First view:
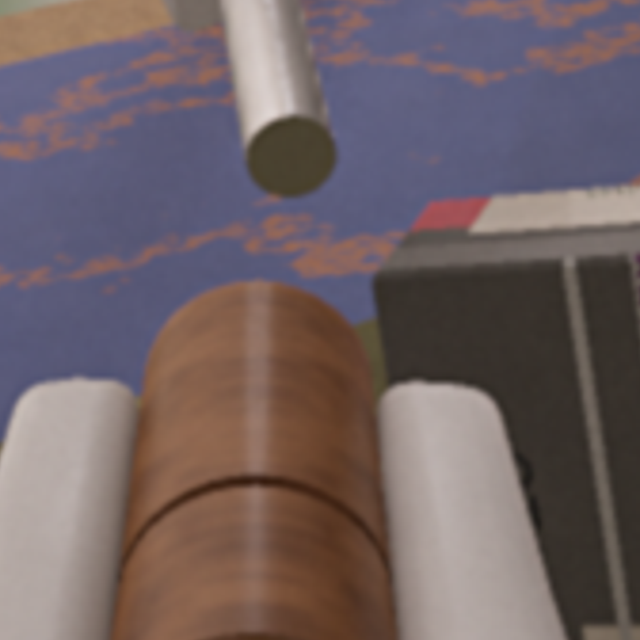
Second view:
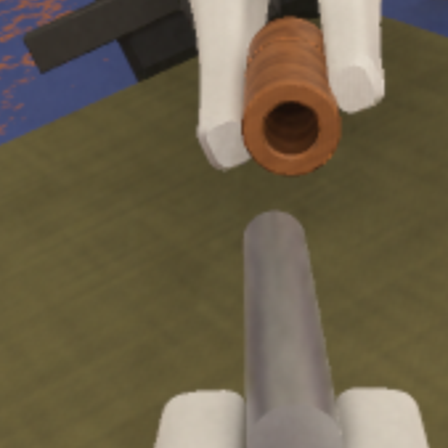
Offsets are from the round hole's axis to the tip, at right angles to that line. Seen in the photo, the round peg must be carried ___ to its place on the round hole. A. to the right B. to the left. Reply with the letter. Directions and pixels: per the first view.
B

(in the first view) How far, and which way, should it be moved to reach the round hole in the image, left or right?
2.1 mm left

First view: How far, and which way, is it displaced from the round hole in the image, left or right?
2.1 mm right

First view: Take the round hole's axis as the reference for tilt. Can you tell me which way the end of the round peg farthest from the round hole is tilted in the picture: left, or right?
Left

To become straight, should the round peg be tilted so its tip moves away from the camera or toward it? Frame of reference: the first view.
It should be tilted so its tip moves toward the camera.

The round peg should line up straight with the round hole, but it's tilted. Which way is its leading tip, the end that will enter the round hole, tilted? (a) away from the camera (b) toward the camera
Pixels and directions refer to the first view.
a
